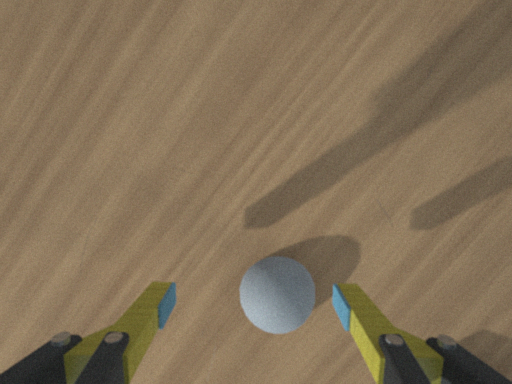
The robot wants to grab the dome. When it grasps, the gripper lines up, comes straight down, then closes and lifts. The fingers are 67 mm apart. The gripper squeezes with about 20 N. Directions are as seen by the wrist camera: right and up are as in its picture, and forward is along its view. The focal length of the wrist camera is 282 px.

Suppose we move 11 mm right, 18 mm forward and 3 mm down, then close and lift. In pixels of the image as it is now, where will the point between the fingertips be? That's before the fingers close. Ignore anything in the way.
[276, 286]

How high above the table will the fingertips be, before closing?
4 mm

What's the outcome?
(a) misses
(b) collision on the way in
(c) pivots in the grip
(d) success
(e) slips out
d

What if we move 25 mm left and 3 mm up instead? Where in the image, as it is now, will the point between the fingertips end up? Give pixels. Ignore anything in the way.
[196, 285]

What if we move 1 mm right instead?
[255, 292]

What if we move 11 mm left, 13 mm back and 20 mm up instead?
[226, 251]

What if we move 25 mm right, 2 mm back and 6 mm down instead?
[313, 309]
